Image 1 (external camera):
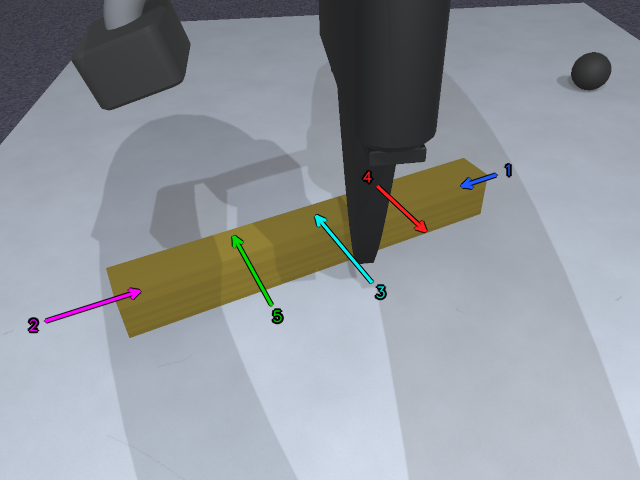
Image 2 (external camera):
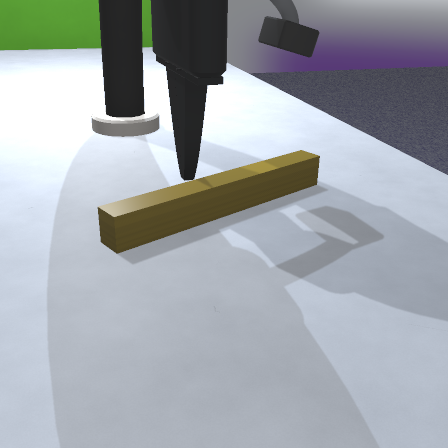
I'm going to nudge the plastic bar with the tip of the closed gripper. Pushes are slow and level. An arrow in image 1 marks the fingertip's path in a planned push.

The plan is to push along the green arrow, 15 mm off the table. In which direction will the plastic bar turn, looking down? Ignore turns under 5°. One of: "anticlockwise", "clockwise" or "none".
clockwise
